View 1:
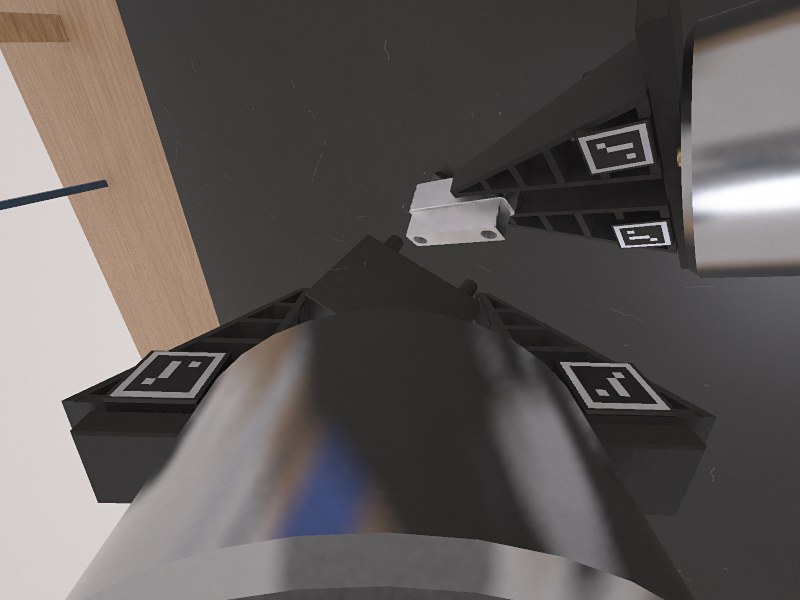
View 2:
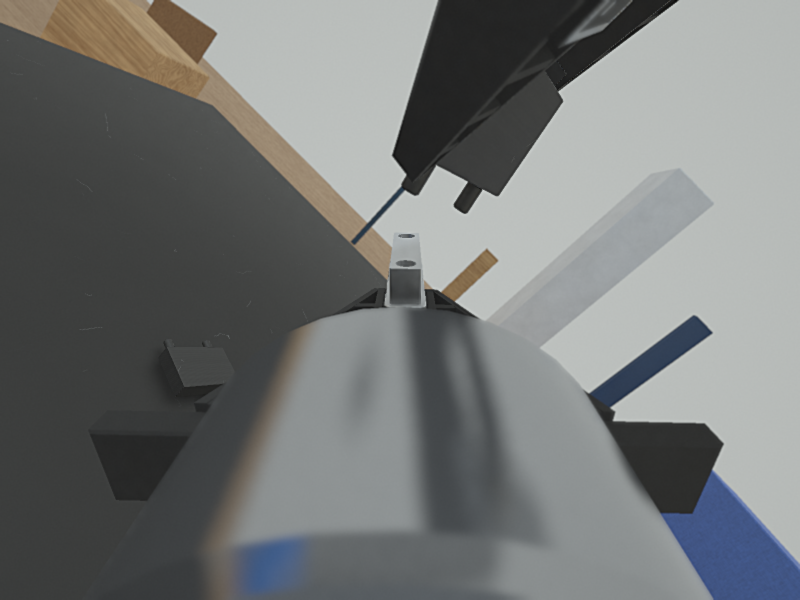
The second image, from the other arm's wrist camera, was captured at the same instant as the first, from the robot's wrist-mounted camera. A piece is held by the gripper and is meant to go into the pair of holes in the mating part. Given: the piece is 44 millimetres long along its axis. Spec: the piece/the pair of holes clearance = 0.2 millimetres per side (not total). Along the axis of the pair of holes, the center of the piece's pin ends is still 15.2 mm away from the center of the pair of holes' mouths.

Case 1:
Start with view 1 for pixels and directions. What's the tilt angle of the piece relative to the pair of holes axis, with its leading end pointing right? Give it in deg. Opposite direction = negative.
17.0
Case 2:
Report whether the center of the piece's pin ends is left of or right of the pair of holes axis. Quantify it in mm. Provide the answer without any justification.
left, 4.5 mm
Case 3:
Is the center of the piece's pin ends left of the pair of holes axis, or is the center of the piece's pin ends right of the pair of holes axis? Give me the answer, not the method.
left
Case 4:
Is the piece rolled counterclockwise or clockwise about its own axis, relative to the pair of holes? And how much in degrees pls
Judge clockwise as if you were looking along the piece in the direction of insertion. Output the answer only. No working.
clockwise, 40.0°
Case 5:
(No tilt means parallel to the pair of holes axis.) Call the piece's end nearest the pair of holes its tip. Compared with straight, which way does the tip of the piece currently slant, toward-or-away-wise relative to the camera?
Away from the camera
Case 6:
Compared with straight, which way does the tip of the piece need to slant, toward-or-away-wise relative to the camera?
Toward the camera
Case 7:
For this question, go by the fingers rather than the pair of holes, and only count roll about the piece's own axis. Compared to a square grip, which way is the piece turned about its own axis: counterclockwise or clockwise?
clockwise
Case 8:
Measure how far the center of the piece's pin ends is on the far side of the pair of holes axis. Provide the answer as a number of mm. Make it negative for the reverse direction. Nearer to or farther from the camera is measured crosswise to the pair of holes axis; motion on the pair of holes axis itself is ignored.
-7.9
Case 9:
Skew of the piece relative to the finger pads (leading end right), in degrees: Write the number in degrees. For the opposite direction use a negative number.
29.8
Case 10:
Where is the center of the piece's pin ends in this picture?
(433, 262)
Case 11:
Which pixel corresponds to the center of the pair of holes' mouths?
(452, 237)
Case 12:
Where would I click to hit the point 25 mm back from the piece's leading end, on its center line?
(398, 305)
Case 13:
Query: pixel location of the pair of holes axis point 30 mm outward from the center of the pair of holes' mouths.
(433, 309)
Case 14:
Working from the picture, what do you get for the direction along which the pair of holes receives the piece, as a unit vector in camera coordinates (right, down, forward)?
[0.26, -0.92, 0.28]
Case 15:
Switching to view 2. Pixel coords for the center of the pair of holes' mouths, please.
(406, 248)
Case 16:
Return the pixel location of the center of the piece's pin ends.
(436, 201)
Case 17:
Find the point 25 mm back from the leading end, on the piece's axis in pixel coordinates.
(484, 125)
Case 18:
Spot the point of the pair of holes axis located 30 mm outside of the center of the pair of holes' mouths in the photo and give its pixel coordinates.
(407, 149)
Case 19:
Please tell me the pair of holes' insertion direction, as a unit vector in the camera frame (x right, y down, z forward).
[-0.01, 0.92, 0.40]
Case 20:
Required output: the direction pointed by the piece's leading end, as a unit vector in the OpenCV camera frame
[-0.51, 0.78, 0.36]
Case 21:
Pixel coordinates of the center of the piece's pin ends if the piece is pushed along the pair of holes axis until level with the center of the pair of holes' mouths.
(434, 249)
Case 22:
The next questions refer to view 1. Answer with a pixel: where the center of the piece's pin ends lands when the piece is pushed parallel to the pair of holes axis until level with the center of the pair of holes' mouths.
(443, 225)
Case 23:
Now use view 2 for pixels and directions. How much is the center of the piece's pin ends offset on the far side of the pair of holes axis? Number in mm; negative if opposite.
-0.9
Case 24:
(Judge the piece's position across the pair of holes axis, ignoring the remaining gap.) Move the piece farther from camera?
Yes
